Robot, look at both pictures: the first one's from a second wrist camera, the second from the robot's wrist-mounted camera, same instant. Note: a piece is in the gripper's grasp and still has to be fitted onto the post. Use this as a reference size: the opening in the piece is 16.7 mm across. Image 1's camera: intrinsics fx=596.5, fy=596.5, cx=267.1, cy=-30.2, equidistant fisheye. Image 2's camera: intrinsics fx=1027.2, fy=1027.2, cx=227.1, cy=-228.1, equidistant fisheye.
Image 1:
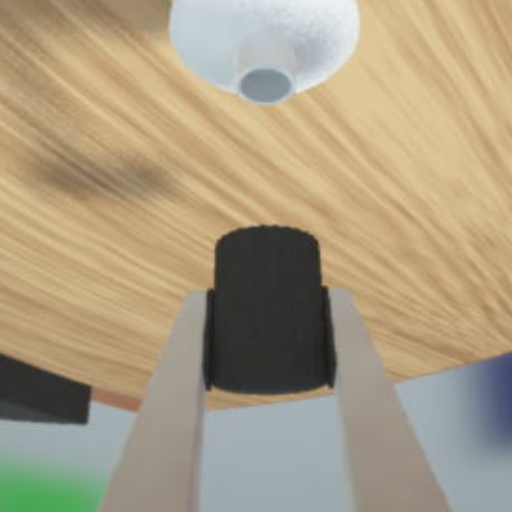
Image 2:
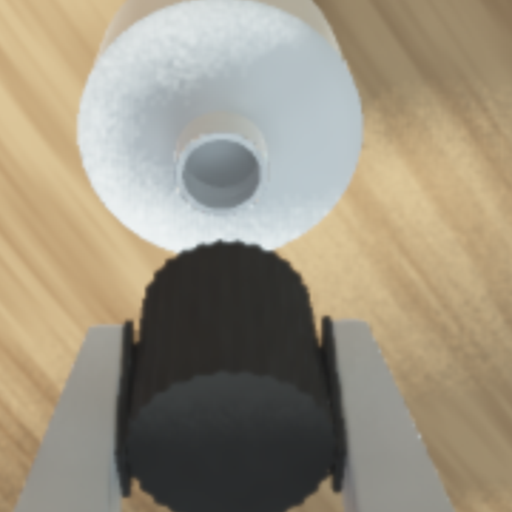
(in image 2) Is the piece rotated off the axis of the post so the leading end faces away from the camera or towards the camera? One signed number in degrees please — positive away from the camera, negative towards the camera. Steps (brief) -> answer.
Leading end at (226, 311)
20 mm back along its center line: (229, 402)
If it were straight, that would be at (229, 402)
The difference has a component of 0.1 px towards the camera
At about 7.07 px/mm, that's 0.1 / 7.07 = 0.0 mm
Its rear end leans asin(0.0 / 20) = 0° that way
Final answer: 0
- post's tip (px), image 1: (265, 86)
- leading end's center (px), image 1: (267, 247)
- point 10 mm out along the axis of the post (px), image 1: (266, 117)
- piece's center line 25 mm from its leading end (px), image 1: (269, 363)
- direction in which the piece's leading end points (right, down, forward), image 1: [-0.01, -0.62, 0.79]
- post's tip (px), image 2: (221, 174)
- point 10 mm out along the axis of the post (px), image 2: (222, 199)
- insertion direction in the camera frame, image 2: [-0.02, -0.02, 1.00]
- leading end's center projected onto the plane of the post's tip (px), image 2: (222, 175)
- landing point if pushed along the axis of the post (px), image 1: (264, 86)
